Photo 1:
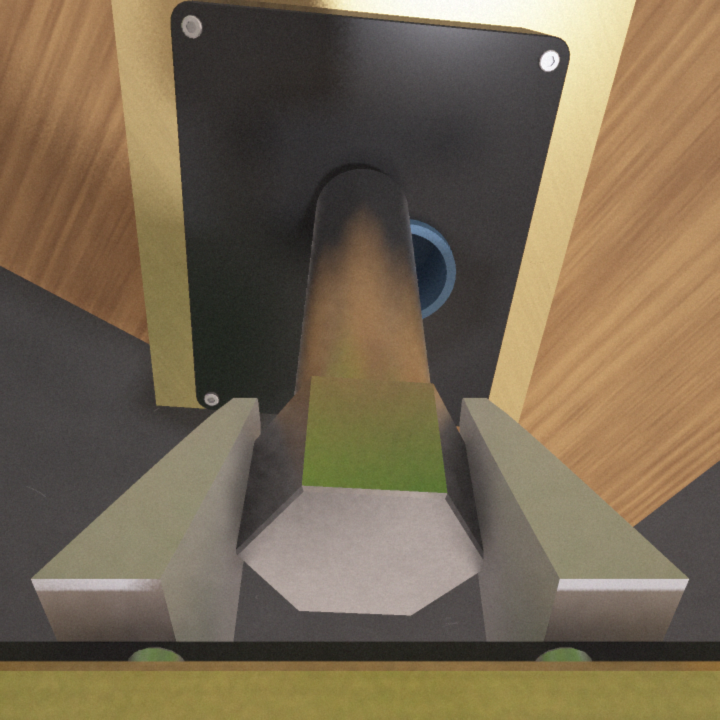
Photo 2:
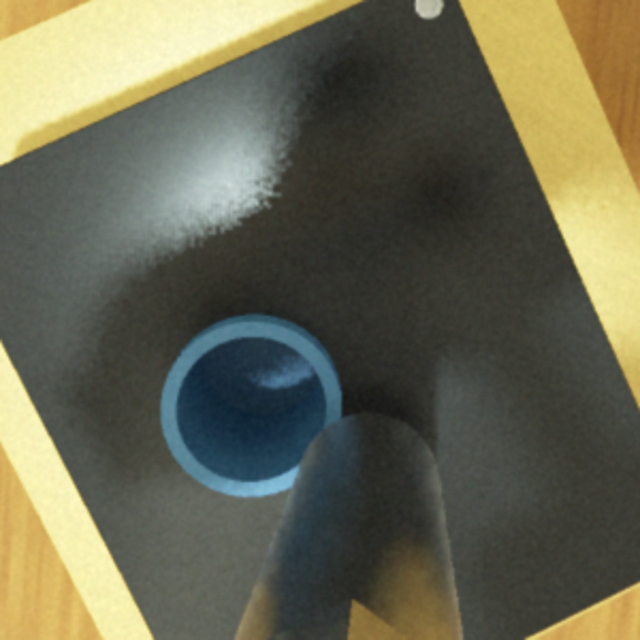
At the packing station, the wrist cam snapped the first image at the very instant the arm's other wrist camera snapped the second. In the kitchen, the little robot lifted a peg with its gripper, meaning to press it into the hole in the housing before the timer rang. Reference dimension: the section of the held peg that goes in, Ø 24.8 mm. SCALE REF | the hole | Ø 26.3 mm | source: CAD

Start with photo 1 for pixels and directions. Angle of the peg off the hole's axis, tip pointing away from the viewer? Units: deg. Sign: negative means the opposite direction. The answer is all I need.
-9
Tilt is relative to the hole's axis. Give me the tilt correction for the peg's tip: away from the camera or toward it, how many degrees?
Away from the camera, 9°
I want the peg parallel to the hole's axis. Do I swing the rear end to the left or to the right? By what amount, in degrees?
Right, 1°
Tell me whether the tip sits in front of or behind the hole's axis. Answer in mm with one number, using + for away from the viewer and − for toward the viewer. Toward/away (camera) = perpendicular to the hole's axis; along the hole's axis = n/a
-22
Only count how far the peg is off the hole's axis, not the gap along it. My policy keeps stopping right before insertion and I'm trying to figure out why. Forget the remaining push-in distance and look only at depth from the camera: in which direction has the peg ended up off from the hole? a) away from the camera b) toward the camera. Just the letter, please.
b
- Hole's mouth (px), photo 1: [402, 275]
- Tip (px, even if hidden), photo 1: [362, 209]
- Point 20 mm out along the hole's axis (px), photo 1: [406, 306]
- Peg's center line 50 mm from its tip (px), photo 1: [362, 322]
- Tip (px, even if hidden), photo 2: [368, 482]
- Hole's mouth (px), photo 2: [251, 409]
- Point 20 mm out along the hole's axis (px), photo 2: [239, 460]
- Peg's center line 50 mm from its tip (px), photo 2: [353, 622]
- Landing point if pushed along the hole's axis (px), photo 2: [367, 473]
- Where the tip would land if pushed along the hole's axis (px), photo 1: [362, 206]
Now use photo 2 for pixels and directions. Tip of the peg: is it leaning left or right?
Right.
